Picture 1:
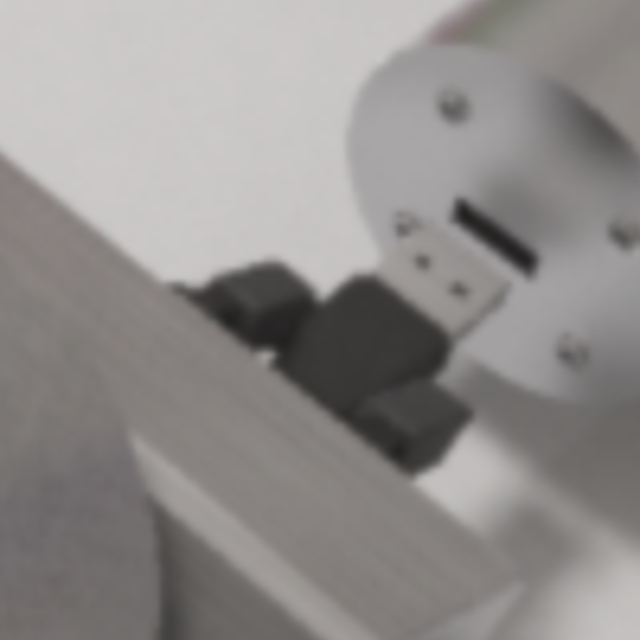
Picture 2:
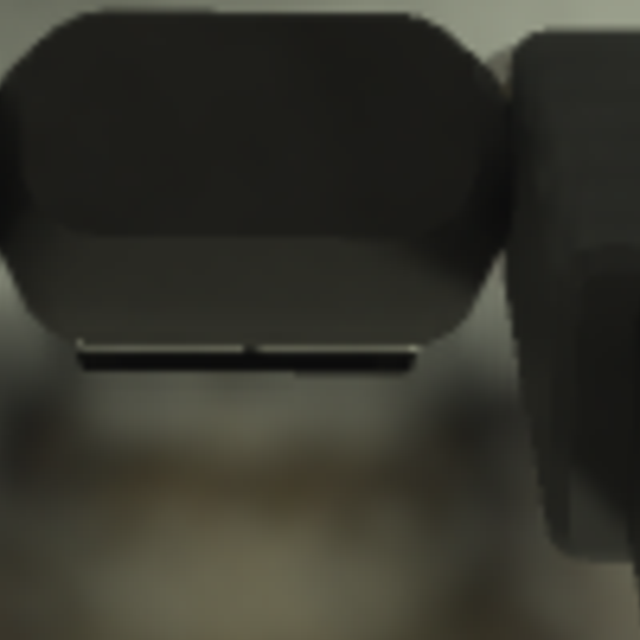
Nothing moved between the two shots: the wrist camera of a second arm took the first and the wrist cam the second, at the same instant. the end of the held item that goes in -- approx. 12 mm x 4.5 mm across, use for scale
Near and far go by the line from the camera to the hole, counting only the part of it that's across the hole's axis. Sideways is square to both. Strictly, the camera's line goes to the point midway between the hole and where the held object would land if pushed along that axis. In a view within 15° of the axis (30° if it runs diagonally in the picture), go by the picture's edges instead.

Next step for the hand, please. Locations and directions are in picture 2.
It's lined up and straight, so slide it straight in.
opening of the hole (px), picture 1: [494, 238]
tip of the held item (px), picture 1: [467, 261]
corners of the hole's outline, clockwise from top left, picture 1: [457, 194], [542, 257], [531, 282], [448, 219]
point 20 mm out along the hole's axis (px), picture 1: [386, 333]
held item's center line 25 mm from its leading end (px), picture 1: [328, 382]
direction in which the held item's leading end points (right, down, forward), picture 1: [0.71, -0.54, 0.45]
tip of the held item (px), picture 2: [248, 286]
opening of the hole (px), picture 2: [246, 307]
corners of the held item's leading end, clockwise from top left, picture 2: [78, 221], [420, 224], [421, 352], [75, 349]
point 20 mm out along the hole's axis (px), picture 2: [246, 214]
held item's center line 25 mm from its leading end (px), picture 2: [249, 153]
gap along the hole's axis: 5.1 mm
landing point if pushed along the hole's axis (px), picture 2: [248, 307]
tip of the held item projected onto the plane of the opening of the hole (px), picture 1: [494, 237]
